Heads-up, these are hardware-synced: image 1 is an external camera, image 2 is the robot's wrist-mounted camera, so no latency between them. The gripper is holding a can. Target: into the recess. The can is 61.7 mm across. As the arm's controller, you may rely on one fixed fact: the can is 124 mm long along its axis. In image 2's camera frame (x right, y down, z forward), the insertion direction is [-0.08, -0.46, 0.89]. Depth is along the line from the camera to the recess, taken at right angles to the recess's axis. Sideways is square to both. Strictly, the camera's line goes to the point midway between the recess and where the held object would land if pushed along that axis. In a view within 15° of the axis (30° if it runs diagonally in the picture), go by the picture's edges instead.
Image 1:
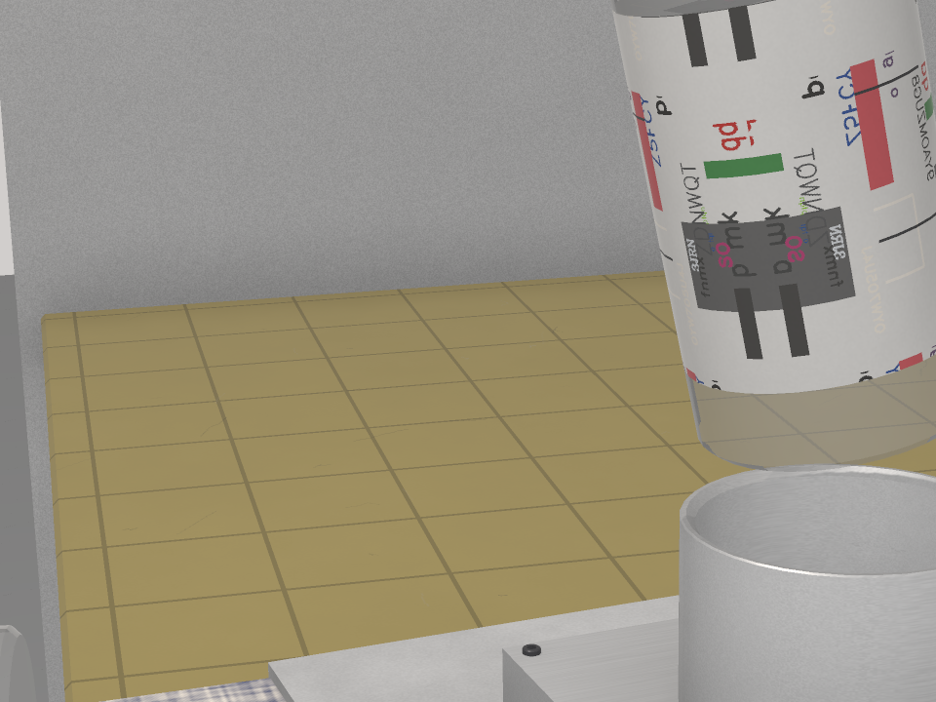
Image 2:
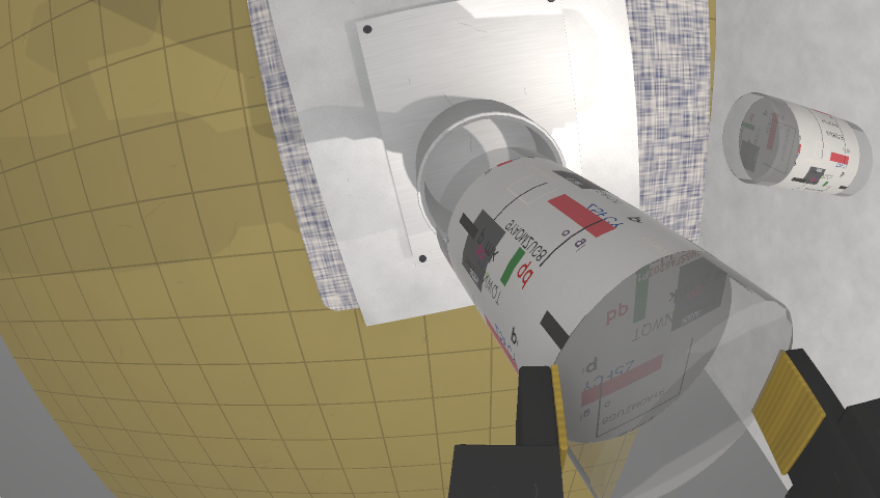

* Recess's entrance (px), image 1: (844, 515)
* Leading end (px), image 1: (836, 418)
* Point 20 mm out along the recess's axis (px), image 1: (846, 429)
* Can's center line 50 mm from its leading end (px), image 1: (798, 203)
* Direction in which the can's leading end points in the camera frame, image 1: [0.22, 0.93, 0.30]
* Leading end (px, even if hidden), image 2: (503, 215)
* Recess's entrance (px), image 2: (494, 188)
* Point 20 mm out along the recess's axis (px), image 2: (502, 203)
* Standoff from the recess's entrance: 20.9 mm
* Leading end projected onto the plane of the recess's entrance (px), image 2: (495, 198)
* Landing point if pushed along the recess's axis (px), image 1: (834, 507)
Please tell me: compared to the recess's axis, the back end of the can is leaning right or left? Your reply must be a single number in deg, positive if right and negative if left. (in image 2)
10
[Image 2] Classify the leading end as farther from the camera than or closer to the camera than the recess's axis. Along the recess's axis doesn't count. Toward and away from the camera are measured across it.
Farther
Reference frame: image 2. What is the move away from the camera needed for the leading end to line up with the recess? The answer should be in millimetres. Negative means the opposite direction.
-5.0
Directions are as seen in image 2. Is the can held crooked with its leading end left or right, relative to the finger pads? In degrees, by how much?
Left, 22°
